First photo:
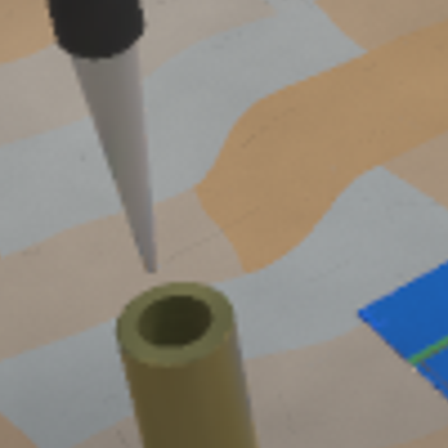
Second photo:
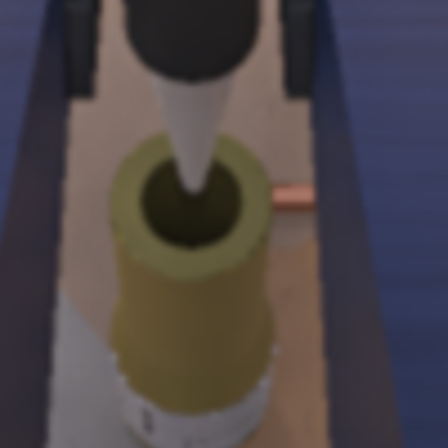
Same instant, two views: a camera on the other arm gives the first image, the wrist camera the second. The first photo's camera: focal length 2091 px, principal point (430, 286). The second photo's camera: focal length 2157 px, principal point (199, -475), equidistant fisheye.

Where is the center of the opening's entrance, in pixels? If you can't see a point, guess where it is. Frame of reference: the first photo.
(174, 321)

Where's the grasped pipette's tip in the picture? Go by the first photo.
(151, 269)

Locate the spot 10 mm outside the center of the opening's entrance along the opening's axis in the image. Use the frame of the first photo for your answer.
(163, 269)

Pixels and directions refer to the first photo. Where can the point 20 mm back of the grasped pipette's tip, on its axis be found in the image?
(127, 157)

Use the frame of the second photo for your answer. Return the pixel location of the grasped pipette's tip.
(193, 183)

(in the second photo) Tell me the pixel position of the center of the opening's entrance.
(191, 201)

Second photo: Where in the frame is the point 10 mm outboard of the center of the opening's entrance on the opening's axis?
(191, 169)

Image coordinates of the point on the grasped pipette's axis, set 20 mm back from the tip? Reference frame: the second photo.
(193, 110)

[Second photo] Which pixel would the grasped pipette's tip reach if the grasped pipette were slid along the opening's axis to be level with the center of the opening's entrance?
(193, 215)

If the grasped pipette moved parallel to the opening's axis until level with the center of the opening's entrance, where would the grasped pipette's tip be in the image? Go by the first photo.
(163, 322)

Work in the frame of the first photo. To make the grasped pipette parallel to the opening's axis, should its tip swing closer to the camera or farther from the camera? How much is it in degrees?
0 deg

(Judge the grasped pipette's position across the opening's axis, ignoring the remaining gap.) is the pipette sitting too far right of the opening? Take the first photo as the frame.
no
